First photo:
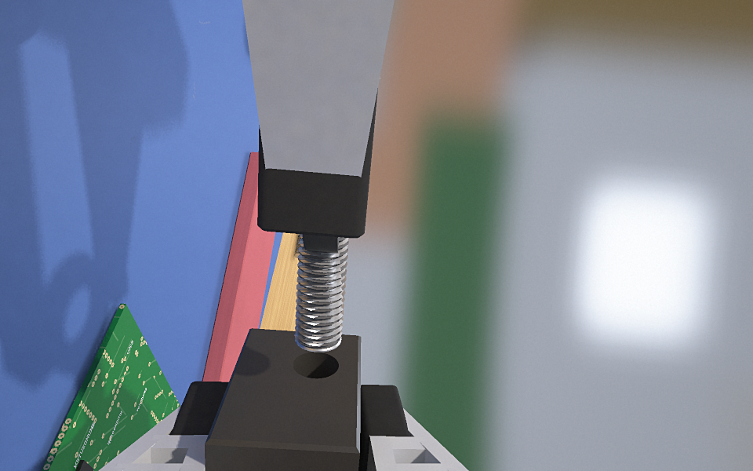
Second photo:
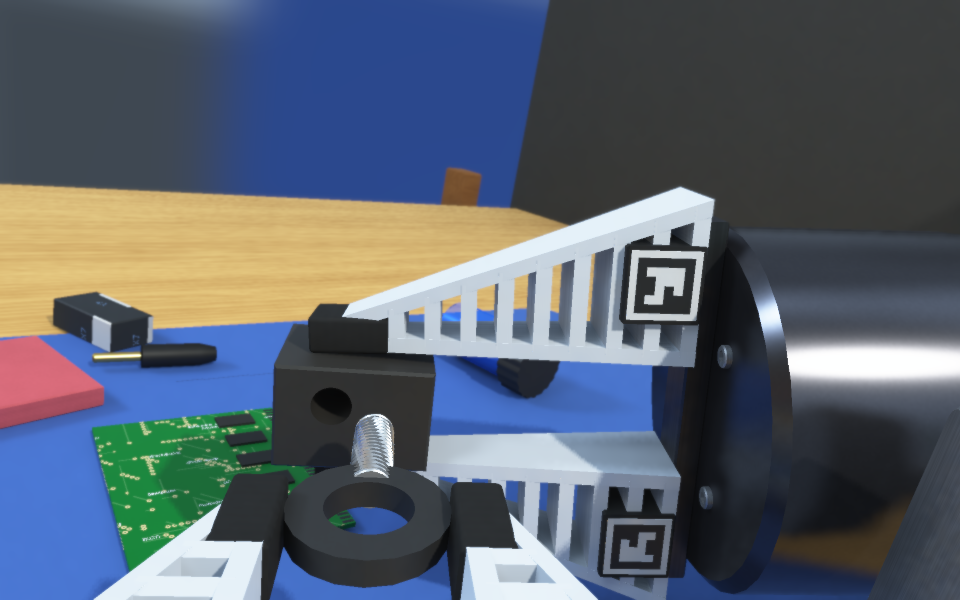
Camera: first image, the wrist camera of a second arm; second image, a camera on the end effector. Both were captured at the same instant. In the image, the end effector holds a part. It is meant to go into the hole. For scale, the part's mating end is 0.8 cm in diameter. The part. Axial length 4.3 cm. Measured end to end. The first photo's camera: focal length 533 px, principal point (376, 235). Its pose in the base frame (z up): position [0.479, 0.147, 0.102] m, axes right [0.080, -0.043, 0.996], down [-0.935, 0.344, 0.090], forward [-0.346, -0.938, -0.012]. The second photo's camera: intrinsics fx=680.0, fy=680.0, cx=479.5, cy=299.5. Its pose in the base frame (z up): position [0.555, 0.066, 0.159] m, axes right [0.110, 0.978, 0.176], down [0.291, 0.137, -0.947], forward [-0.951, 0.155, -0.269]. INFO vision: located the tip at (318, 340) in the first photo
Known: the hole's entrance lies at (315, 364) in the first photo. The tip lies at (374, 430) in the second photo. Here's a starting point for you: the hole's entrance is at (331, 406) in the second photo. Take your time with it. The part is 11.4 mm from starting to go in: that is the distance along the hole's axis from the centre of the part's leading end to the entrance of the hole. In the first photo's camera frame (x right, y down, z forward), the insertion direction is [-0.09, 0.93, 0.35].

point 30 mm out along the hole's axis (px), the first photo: (325, 217)
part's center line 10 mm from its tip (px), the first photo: (321, 287)
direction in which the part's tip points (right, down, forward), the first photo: [-0.09, 0.93, 0.35]
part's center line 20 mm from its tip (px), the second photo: (370, 484)
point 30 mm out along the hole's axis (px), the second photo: (314, 480)
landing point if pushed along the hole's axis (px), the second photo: (376, 406)
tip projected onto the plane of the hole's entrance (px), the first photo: (314, 396)
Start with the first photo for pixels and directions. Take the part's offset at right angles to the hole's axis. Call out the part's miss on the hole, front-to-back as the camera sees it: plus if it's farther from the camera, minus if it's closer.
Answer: -9.7 mm
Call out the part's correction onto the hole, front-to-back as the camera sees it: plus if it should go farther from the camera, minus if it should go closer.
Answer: +9.7 mm
